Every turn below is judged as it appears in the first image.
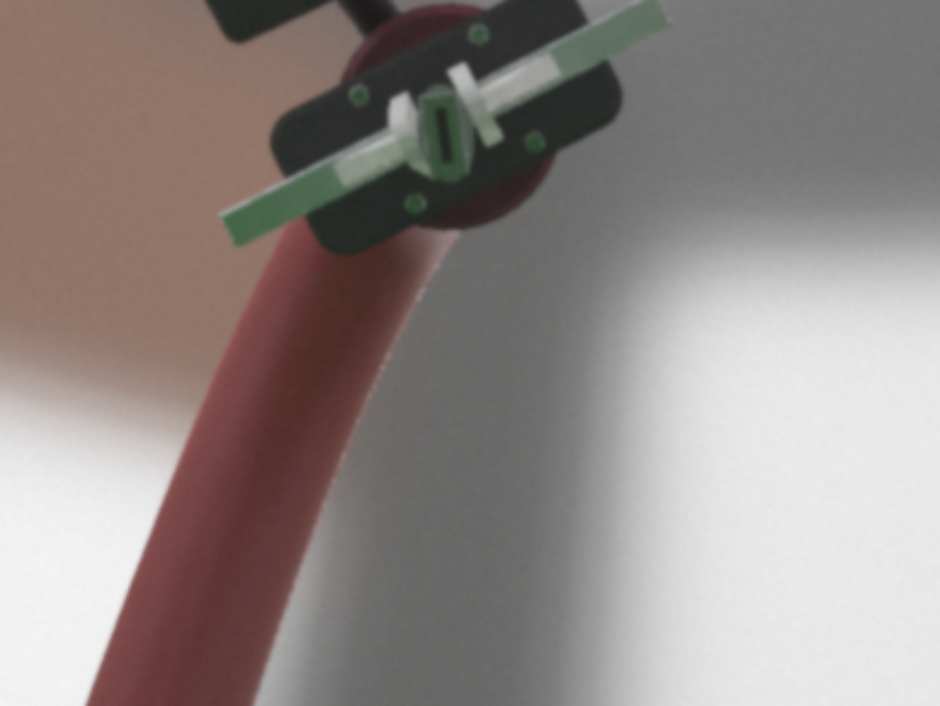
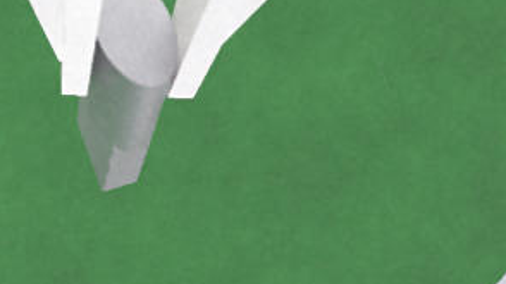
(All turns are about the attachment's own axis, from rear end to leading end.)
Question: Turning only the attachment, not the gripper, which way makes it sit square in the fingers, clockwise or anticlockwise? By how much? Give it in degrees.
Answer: anticlockwise, 19 deg
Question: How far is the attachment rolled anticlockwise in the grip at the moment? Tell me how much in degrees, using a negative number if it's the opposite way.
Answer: -19
